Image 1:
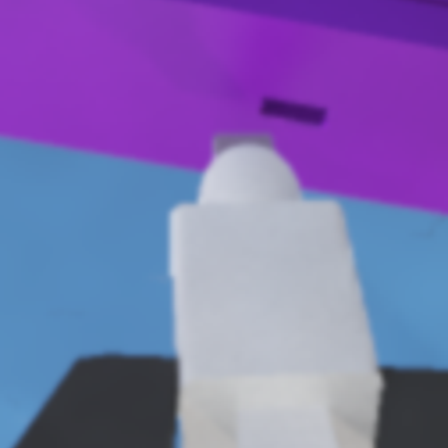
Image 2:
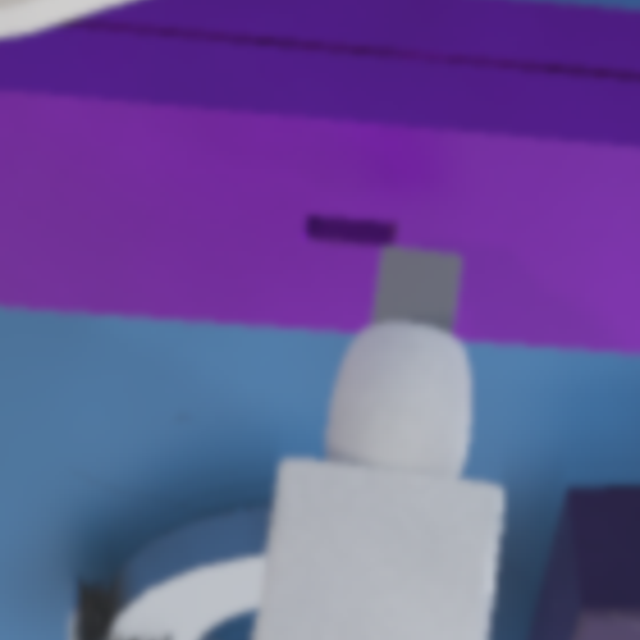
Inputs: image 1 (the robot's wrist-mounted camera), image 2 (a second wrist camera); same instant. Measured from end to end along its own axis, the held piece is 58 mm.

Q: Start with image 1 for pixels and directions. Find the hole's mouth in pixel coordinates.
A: [293, 112]

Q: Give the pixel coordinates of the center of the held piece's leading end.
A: [242, 141]

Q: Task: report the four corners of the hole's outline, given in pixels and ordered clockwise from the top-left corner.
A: [264, 98], [327, 109], [323, 127], [260, 116]

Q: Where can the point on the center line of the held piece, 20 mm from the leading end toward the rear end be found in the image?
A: [258, 263]

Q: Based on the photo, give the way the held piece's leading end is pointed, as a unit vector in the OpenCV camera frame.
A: [-0.09, -0.62, 0.78]

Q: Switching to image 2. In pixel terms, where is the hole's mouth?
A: [350, 231]

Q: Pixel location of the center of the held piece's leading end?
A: [421, 255]

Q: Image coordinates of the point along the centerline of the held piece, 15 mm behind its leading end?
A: [394, 458]

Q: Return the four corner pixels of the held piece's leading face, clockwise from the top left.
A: [382, 245], [462, 255], [460, 266], [381, 256]

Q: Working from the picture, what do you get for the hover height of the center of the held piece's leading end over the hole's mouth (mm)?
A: 3.3

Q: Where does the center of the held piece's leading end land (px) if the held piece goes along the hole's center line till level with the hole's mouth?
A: [418, 219]

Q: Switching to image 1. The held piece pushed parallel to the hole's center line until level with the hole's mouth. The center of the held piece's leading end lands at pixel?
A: [245, 117]

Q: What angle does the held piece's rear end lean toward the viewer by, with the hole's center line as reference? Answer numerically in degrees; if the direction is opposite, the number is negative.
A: 14

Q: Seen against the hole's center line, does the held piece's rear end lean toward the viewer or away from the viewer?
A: toward

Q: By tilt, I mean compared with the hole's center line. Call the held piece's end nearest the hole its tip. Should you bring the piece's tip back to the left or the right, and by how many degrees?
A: The right, 8°

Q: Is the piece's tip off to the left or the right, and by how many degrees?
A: The left, 8°

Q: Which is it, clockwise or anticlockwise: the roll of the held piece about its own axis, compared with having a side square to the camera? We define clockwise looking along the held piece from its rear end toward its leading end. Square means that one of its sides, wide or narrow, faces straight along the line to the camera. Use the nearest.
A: clockwise

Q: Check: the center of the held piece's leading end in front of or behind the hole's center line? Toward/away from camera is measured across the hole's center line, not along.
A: behind

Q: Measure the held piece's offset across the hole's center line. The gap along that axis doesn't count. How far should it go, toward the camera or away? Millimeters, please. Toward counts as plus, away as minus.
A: +1.4 mm
